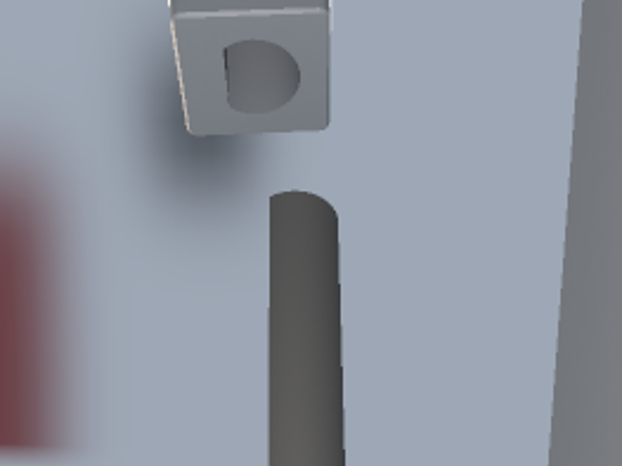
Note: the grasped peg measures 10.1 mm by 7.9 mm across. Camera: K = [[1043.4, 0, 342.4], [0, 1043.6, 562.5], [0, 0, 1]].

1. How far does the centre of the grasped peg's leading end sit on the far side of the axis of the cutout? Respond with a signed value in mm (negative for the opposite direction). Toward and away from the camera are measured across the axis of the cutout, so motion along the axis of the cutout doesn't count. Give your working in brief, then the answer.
Tip at (295, 222), cutout at (254, 78)
Gap along the axis ≈ 22.1 mm
Pushed straight in, it lands at (286, 82)
Its miss has a component of 5.5 px away from the camera
Scale that way ≈ 6.44 px/mm
Offset = 5.5 / 6.44 = 0.9 mm
Final answer: +0.9
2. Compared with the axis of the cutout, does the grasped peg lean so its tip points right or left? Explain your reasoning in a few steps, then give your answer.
Tip at (295, 222)
30 mm back along its center line: (297, 440)
If it were straight, that would be at (310, 445)
The difference has a component of 13.6 px left
At about 9.37 px/mm, that's 13.6 / 9.37 = 1.5 mm
Its rear end leans asin(1.5 / 30) = 3° that way, so its tip points right
Final answer: Right
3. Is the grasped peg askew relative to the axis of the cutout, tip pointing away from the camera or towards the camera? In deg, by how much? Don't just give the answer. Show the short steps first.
Tip at (295, 222)
30 mm back along its center line: (297, 440)
If it were straight, that would be at (310, 445)
The difference has a component of 5.6 px towards the camera
At about 4.57 px/mm, that's 5.6 / 4.57 = 1.2 mm
Its rear end leans asin(1.2 / 30) = 2° that way, so its tip points away from the camera
Final answer: Away, 2°
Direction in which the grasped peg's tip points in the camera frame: [-0.02, -0.91, 0.42]
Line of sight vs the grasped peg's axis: 47°
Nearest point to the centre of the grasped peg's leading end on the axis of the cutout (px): (262, 218)
